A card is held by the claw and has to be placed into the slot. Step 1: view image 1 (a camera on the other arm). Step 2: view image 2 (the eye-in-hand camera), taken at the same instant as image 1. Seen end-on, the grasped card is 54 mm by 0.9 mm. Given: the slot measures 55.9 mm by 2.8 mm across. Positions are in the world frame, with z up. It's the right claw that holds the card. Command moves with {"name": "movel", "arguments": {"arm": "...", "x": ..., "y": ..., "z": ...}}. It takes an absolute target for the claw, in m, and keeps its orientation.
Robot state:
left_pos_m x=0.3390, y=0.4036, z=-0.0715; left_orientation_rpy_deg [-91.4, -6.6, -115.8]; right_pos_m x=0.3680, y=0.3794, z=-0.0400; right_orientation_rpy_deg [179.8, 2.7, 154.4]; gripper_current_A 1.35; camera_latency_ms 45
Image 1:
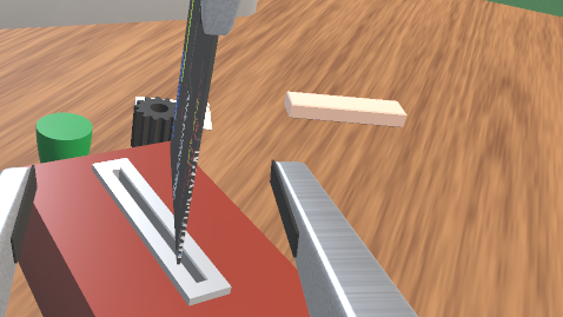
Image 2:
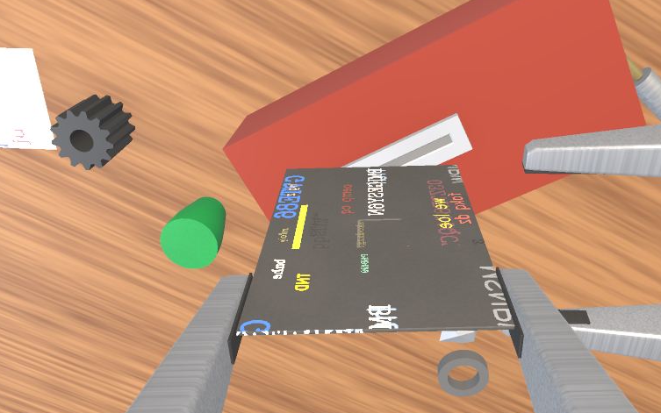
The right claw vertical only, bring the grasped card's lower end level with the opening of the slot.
{"name": "movel", "arguments": {"arm": "right", "x": 0.3680, "y": 0.3794, "z": -0.0473}}
